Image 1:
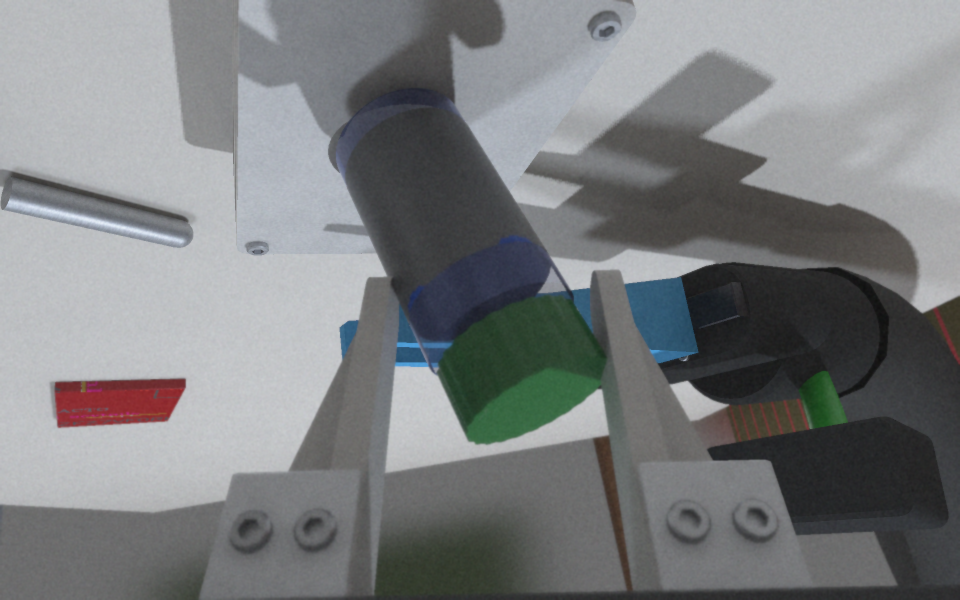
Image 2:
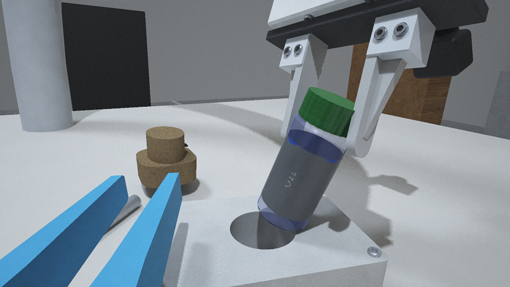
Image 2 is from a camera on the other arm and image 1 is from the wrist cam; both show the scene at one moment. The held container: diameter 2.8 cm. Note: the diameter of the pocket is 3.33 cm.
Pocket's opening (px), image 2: (262, 228)
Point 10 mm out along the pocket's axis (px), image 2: (263, 210)
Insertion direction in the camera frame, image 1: [-0.17, -0.93, 0.33]
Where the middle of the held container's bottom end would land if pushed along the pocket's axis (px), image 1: (394, 120)

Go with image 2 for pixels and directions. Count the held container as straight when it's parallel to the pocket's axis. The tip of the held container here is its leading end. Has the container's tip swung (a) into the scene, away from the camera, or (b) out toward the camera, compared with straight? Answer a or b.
a

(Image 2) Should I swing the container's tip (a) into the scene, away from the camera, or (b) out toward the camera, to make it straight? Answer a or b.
b
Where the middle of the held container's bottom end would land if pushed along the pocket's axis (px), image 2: (280, 221)
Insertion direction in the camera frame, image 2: [-0.04, 0.95, 0.29]

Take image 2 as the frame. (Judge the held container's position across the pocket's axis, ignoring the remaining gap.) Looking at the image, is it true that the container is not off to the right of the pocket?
No

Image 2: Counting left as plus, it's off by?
-9 mm
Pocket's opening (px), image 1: (401, 150)
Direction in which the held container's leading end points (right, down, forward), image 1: [-0.42, -0.78, 0.47]
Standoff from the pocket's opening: 5 mm
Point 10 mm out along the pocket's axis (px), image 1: (406, 187)

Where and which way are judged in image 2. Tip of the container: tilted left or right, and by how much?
Left by 18°

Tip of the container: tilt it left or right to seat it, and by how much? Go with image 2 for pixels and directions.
Right by 18°
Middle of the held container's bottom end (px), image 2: (280, 214)
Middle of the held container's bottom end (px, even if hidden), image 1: (397, 138)

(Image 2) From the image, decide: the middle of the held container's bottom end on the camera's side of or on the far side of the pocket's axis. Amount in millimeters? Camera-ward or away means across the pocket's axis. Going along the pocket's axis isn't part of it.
Far side, 8 mm
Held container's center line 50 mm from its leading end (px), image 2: (321, 130)
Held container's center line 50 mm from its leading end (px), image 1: (498, 326)

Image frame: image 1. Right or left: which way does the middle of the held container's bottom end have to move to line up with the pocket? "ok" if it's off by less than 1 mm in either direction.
ok

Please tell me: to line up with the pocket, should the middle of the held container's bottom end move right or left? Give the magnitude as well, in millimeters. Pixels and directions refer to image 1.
Right, 1 mm
